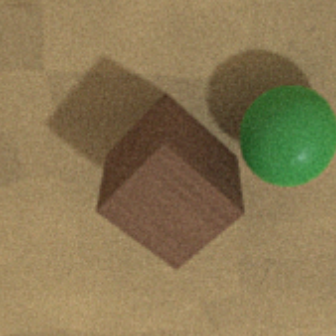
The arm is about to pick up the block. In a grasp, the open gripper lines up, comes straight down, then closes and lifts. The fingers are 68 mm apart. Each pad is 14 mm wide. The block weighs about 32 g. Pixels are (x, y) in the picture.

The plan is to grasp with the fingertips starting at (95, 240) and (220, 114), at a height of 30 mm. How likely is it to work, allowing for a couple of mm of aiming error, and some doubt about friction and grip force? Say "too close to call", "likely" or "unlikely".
likely
